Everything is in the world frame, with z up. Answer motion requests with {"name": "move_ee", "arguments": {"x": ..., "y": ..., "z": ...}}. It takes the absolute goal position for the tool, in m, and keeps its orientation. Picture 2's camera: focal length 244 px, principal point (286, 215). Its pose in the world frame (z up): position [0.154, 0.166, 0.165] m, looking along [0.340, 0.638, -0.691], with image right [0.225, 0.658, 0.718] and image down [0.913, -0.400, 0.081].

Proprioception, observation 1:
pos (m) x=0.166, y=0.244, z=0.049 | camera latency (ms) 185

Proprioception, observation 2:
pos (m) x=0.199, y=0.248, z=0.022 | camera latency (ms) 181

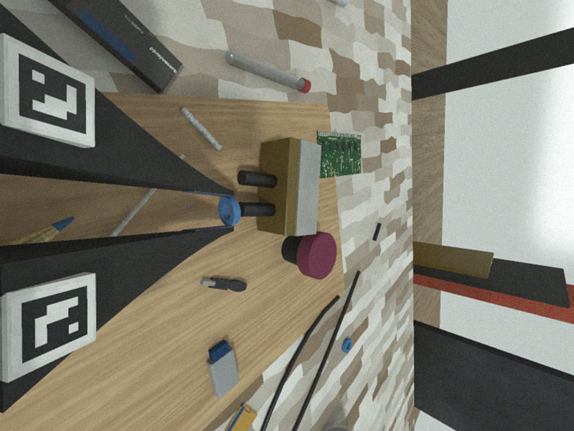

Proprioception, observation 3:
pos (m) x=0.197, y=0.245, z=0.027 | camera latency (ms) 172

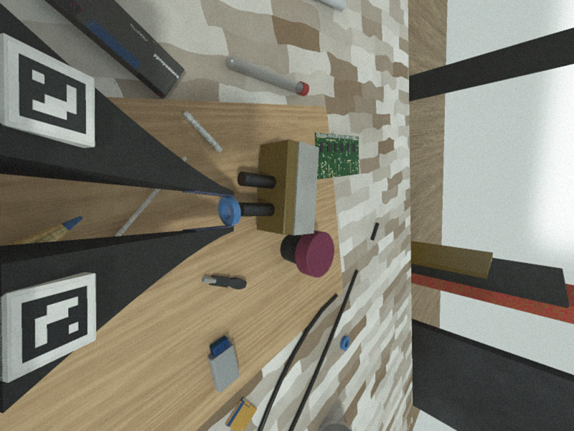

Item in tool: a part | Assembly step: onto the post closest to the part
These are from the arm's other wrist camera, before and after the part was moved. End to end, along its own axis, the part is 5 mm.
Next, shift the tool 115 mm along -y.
{"name": "move_ee", "arguments": {"x": 0.197, "y": 0.130, "z": 0.027}}
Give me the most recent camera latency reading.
172 ms
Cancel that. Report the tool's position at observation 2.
x=0.199, y=0.248, z=0.022
